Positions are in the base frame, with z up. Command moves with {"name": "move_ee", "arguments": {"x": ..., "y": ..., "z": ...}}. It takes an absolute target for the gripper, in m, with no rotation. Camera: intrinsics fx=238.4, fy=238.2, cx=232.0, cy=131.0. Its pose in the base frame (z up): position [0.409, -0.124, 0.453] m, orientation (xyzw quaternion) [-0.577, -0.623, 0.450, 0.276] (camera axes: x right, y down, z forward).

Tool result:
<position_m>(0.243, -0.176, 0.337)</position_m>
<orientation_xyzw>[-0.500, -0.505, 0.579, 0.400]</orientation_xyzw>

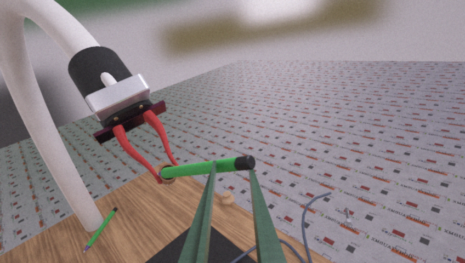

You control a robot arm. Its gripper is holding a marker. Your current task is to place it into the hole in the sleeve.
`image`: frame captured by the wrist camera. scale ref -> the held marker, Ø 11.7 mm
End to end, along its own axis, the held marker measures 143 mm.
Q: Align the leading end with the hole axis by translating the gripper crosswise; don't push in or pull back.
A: {"name": "move_ee", "arguments": {"x": 0.237, "y": -0.165, "z": 0.334}}
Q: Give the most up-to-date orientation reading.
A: [-0.500, -0.505, 0.579, 0.400]
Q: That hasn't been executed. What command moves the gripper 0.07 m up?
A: {"name": "move_ee", "arguments": {"x": 0.243, "y": -0.176, "z": 0.407}}
